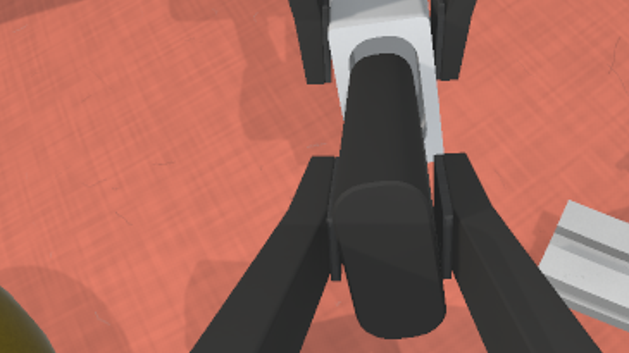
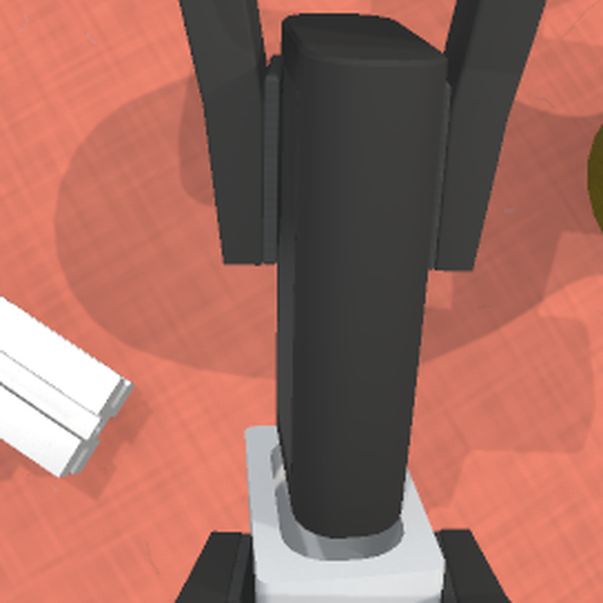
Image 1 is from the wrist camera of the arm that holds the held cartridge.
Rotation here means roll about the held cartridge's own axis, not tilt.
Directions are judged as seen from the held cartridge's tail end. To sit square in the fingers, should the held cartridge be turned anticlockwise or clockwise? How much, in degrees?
8° clockwise

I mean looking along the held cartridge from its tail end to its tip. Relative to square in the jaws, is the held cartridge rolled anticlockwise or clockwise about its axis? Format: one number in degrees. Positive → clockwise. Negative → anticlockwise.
-8

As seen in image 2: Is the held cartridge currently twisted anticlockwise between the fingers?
Yes

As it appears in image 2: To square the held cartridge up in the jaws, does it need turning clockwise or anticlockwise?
Clockwise

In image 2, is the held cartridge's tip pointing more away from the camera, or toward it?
Away
